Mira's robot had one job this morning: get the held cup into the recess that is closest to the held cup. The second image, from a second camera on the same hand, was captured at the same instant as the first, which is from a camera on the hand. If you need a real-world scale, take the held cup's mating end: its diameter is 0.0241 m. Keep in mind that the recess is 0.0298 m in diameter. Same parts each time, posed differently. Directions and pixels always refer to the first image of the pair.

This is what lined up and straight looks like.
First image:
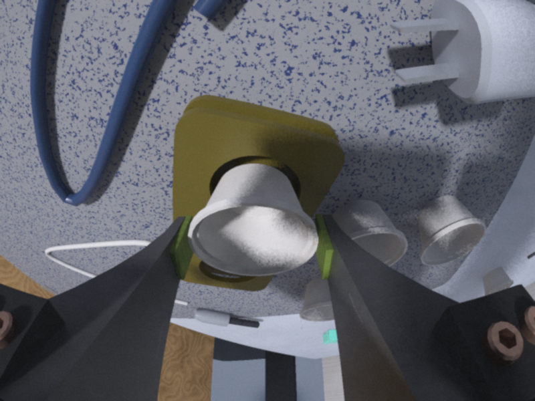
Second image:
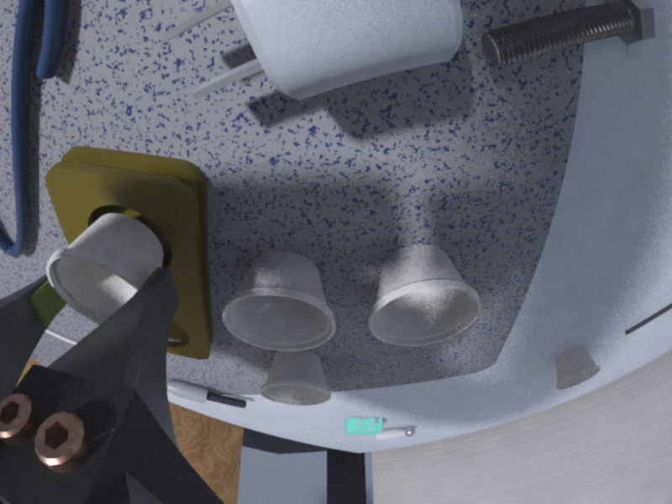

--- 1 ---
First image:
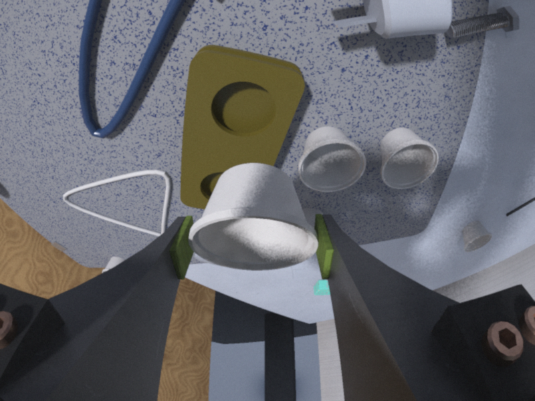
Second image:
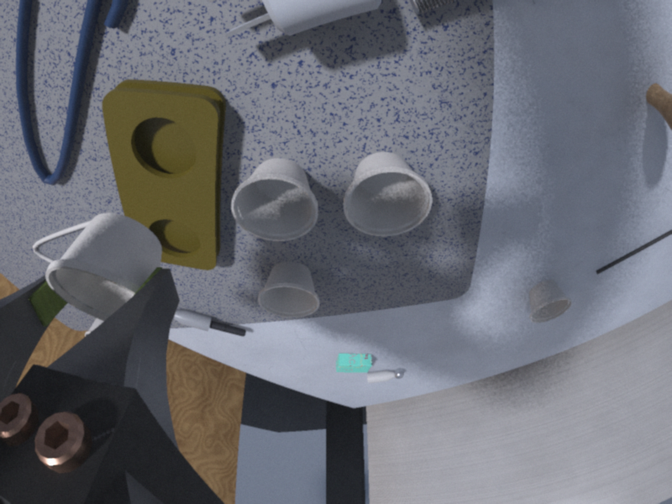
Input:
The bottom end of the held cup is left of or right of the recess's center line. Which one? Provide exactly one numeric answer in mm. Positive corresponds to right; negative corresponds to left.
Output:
6.8
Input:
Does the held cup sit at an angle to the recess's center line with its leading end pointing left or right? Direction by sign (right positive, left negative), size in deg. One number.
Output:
0
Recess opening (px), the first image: [243, 110]

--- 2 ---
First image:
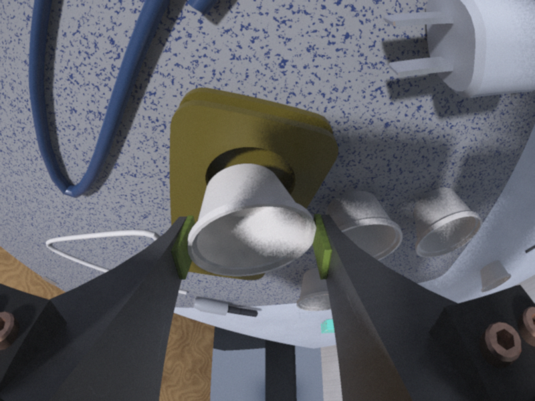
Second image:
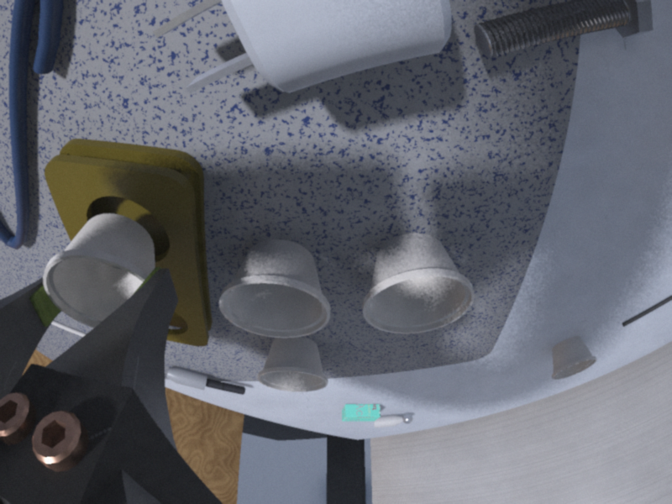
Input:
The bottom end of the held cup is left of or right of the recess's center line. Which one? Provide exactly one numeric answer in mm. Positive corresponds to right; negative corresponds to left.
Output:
-2.1
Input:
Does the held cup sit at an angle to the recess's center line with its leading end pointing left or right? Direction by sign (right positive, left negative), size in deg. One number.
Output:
-11
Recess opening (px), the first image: [250, 182]

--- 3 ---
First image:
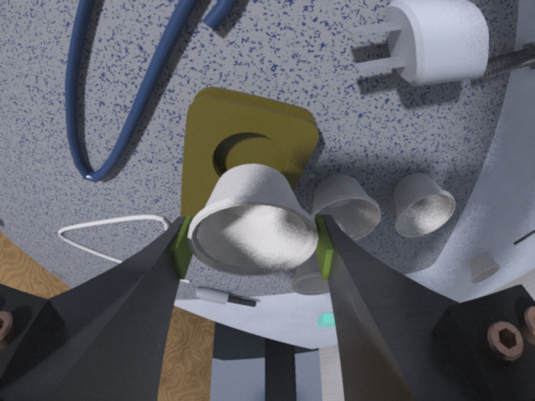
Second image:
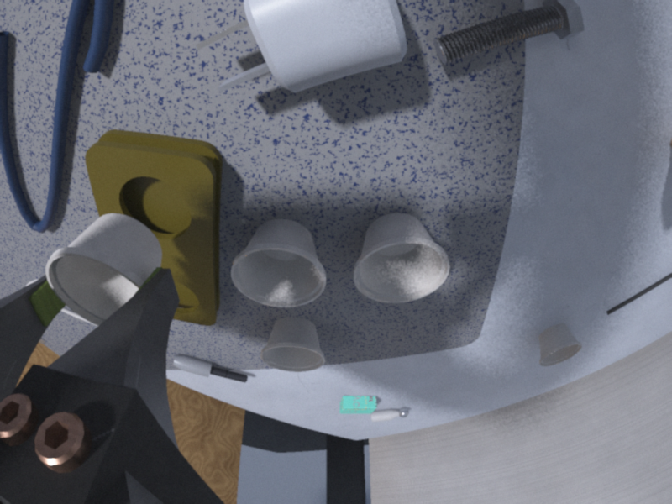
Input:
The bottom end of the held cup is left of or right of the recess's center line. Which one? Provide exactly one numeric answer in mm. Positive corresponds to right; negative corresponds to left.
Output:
2.1
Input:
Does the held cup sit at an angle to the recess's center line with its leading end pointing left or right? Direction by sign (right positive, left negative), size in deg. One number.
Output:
-2
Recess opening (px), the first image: [248, 163]

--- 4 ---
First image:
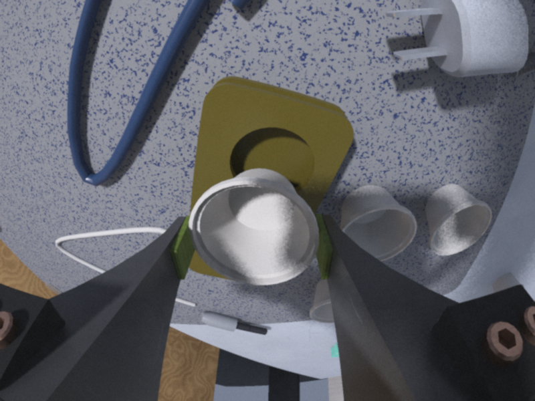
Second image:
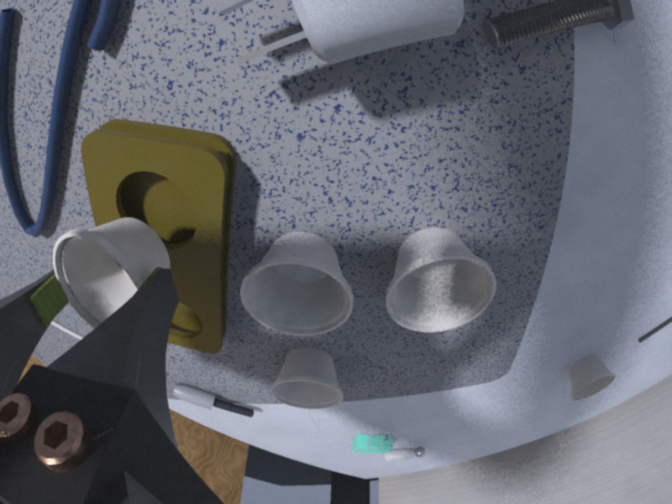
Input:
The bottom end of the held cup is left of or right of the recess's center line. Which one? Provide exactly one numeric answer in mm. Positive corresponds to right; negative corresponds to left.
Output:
-2.9
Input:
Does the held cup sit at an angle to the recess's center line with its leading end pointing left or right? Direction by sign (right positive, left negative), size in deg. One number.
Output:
4
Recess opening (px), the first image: [271, 166]
